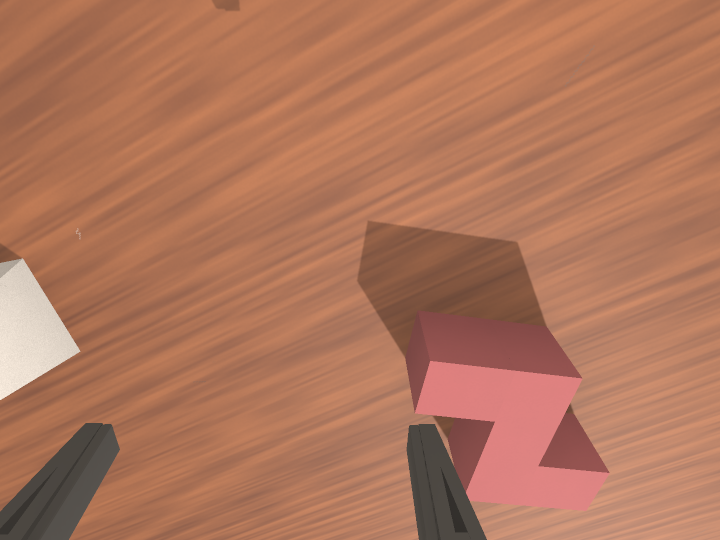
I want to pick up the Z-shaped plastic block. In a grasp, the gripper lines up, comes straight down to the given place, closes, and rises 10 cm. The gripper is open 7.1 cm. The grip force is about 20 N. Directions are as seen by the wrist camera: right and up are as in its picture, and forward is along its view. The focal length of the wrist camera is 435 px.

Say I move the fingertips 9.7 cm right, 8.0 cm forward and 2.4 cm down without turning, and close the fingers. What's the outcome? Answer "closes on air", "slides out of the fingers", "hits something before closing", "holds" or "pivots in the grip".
holds

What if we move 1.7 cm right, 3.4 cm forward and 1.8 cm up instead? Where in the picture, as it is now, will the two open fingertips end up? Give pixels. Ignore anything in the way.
[227, 339] and [446, 341]
